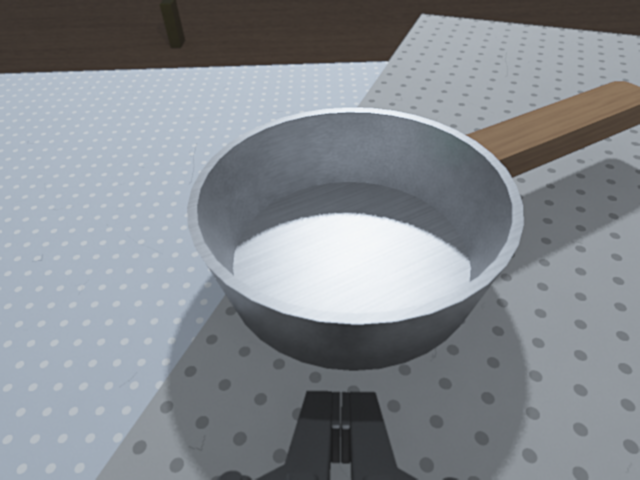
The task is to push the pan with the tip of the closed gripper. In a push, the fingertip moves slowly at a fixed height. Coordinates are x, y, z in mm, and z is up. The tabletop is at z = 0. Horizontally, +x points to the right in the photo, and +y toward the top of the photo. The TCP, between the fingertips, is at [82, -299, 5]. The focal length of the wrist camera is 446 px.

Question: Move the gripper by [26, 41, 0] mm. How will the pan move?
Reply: It slides, and turns counterclockwise by about 15° (seen from above).
